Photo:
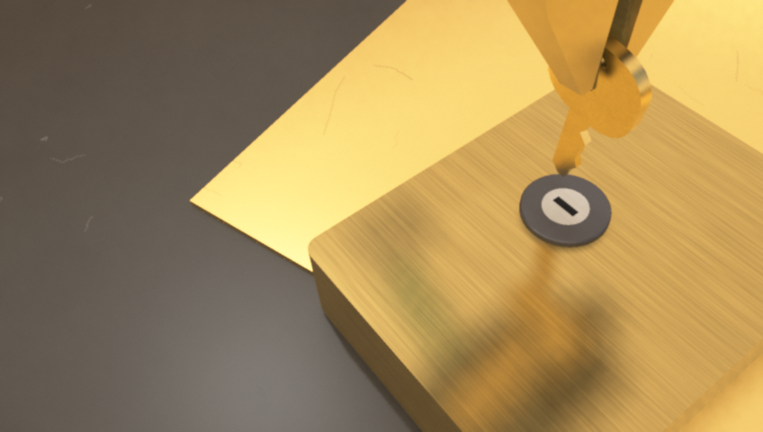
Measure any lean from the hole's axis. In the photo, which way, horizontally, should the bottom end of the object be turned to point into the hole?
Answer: Right
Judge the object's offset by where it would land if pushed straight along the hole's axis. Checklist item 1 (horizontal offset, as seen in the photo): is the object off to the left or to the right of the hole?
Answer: Left
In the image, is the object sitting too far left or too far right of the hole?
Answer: Left
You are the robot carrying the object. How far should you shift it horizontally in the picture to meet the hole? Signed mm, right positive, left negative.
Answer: +2.8 mm
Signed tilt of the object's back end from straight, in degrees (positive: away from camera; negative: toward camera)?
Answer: -12°
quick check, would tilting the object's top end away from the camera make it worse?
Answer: no
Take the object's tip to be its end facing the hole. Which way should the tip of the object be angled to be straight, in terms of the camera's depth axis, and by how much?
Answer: Toward the camera, 12°
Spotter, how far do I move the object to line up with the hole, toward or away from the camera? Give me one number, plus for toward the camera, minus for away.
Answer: +3.4 mm
